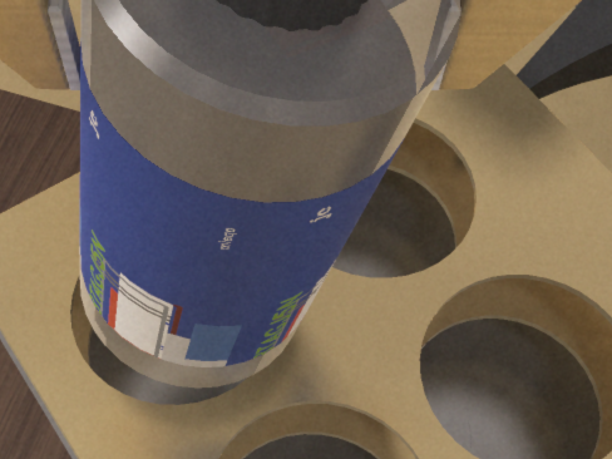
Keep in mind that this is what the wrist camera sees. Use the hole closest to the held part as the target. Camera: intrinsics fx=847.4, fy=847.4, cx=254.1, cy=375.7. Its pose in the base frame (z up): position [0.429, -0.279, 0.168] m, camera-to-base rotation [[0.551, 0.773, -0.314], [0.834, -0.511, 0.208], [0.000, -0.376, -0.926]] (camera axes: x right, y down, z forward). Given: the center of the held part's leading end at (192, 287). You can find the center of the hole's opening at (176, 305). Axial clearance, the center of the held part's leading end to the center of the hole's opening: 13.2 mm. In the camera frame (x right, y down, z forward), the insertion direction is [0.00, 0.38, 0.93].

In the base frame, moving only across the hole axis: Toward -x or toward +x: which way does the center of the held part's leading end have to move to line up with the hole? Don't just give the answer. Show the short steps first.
Move to the right ≈ -4.4 mm, along [0.40, 0.92, 0.00]
Move away from the viewer ≈ 3.0 mm, along [-0.92, 0.40, 0.00]
x: -4.4 × 0.4 + 3.0 × -0.92 = -4.5 mm
Answer: -x
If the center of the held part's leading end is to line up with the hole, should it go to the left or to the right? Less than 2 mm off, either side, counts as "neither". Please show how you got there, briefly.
Lower end at (192, 287), hole at (176, 305)
Gap along the axis ≈ 13.2 mm
Pushed straight in, it lands at (196, 313)
Its miss has a component of 18.4 px to the right
Scale that way ≈ 4.17 px/mm
Offset = 18.4 / 4.17 = 4.4 mm
Answer: left
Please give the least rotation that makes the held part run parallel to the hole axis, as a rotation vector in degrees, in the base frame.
[9, -6, 0]
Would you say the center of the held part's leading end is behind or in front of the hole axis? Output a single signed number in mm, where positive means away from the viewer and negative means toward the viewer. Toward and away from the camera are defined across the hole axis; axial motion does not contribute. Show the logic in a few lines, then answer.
Lower end at (192, 287), hole at (176, 305)
Gap along the axis ≈ 13.2 mm
Pushed straight in, it lands at (196, 313)
Its miss has a component of 11.2 px toward the viewer
Scale that way ≈ 3.72 px/mm
Offset = 11.2 / 3.72 = 3.0 mm
Answer: -3.0
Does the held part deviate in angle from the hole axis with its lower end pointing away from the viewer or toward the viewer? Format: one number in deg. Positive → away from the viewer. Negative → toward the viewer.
2
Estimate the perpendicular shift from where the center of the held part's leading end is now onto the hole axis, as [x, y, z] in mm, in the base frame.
[-4.5, -2.9, 0.0]
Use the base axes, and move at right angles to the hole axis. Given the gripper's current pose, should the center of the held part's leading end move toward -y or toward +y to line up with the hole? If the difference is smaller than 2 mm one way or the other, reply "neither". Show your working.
Move to the right ≈ -4.4 mm, along [0.40, 0.92, 0.00]
Move away from the viewer ≈ 3.0 mm, along [-0.92, 0.40, 0.00]
y: -4.4 × 0.92 + 3.0 × 0.4 = -2.8 mm
Answer: -y
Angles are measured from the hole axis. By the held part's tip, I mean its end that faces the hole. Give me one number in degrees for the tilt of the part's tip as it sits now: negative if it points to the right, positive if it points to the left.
+11°
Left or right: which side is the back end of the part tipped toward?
Right
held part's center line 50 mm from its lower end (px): (228, 153)
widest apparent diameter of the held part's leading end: 204 px
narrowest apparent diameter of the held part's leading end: 178 px
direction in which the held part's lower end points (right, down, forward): [-0.19, 0.37, 0.91]
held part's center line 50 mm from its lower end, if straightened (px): (173, 149)
